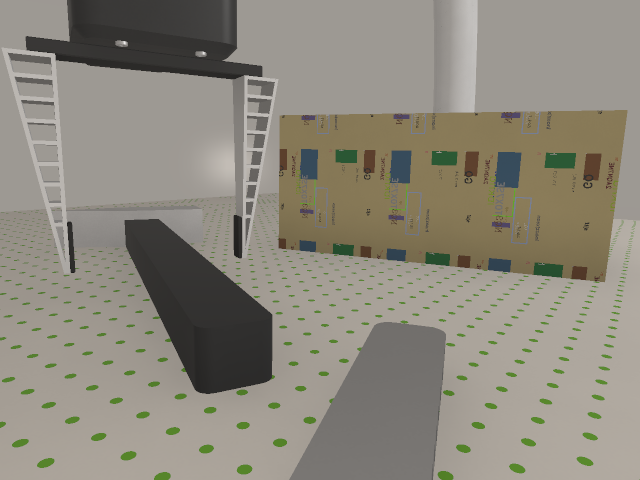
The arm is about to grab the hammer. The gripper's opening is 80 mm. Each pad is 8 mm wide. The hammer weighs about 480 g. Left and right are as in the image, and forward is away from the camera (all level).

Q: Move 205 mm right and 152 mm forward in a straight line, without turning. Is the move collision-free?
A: No.
